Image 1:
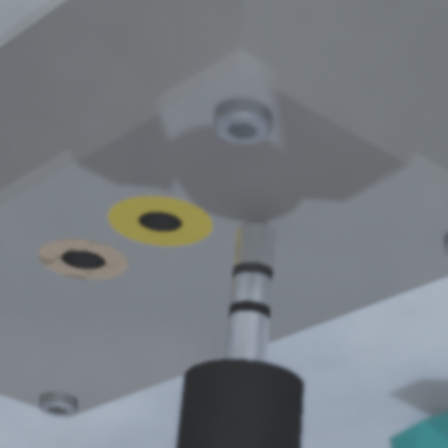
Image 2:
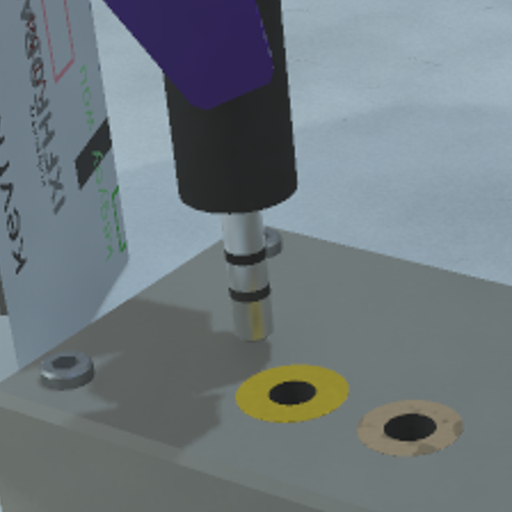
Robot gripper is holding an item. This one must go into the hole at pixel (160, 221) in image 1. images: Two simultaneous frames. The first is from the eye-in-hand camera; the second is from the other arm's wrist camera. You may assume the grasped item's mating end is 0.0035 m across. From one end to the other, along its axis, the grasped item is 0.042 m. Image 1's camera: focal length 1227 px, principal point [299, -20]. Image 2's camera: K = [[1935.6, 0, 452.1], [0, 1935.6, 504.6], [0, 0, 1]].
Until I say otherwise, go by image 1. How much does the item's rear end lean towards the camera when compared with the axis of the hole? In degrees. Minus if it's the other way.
0
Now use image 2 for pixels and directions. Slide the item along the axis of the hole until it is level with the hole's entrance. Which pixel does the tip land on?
[256, 346]
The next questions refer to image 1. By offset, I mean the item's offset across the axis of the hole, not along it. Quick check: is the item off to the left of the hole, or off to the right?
It's off to the right.
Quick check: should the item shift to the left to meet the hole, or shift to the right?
It should shift to the left.
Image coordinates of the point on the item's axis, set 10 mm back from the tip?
[247, 335]
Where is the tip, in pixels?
[256, 226]
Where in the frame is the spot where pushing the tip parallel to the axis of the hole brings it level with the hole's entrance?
[257, 215]
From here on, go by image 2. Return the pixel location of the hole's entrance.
[292, 393]
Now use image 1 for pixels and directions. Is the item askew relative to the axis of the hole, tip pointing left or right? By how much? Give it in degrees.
0 deg
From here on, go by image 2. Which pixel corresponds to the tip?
[254, 335]
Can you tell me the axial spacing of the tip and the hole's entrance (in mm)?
1.1
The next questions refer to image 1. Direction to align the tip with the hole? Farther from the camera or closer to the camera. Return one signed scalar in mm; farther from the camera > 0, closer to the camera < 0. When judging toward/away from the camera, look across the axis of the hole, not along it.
2.9
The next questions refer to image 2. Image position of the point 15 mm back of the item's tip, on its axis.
[237, 177]
